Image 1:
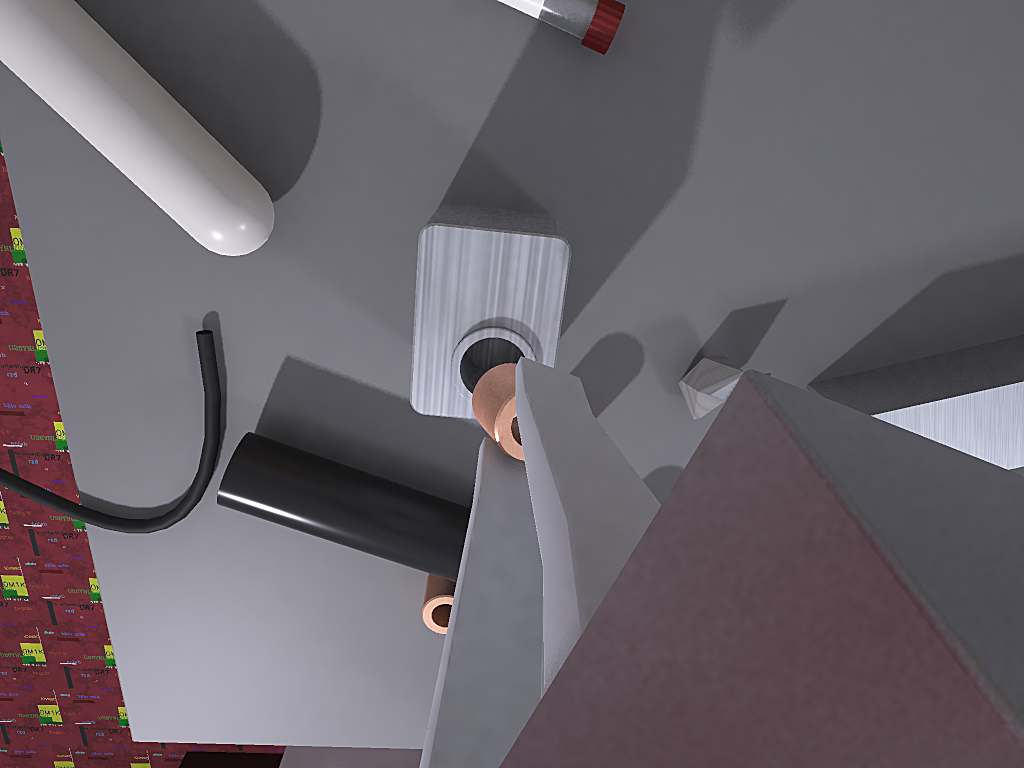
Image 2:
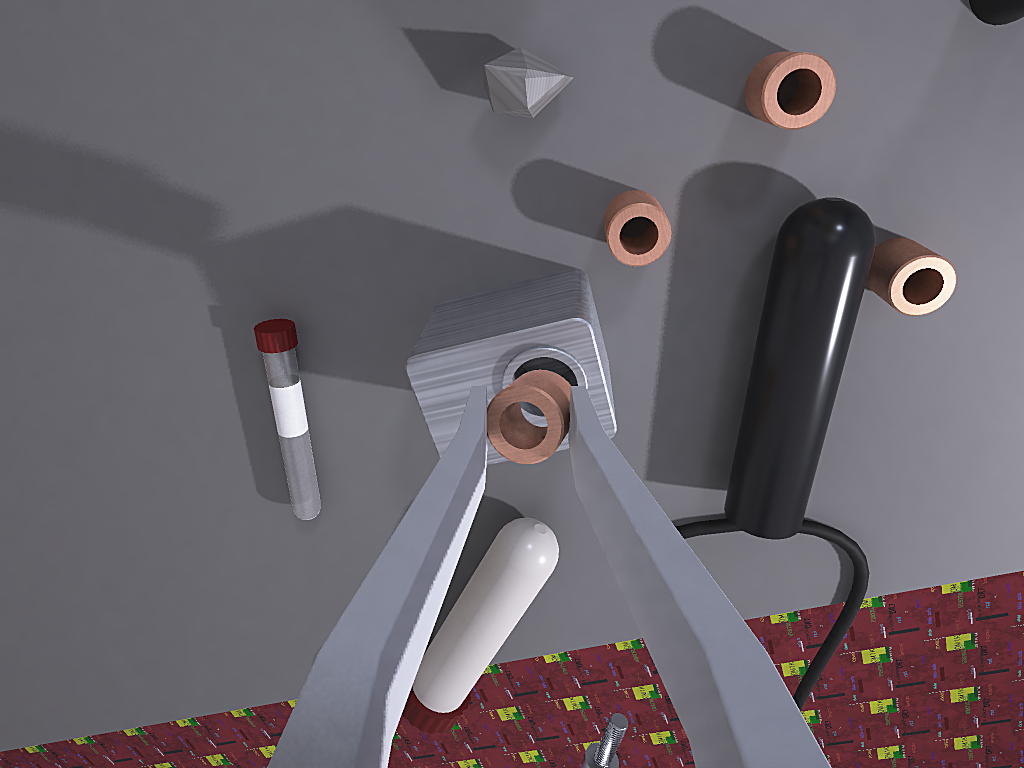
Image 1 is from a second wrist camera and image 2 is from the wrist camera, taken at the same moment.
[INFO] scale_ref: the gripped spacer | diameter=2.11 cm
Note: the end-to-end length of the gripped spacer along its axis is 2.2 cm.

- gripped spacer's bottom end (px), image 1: (507, 398)
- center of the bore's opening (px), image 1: (493, 369)
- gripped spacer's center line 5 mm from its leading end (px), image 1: (512, 404)
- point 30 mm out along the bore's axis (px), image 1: (492, 408)
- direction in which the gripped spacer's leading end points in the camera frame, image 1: [-0.32, -0.28, 0.91]
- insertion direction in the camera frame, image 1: [-0.01, -0.37, 0.93]
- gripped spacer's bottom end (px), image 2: (541, 405)
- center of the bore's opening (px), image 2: (544, 387)
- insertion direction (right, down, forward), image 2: [0.08, -0.45, 0.89]
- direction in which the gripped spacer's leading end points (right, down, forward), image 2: [0.26, -0.20, 0.95]
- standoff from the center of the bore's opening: 20 mm
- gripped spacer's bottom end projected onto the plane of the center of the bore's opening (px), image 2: (544, 375)
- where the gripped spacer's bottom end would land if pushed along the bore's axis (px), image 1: (506, 374)

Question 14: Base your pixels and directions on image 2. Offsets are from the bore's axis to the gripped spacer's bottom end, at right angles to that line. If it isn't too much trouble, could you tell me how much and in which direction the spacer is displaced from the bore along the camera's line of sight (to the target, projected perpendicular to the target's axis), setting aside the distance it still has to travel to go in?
4 mm toward the camera

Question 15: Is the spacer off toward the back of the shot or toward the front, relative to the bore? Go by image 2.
Toward the front

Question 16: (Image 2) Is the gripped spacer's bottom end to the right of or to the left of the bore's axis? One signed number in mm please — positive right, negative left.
0

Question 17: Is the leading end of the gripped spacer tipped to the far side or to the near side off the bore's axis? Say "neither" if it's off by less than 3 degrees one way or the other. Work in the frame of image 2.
far side

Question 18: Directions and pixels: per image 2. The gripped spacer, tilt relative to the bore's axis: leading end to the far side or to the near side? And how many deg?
far side, 15 degrees

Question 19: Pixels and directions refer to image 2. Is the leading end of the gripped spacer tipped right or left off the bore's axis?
right

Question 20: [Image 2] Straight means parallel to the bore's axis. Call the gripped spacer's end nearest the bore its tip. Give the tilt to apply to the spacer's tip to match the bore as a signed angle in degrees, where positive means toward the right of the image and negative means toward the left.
-11°
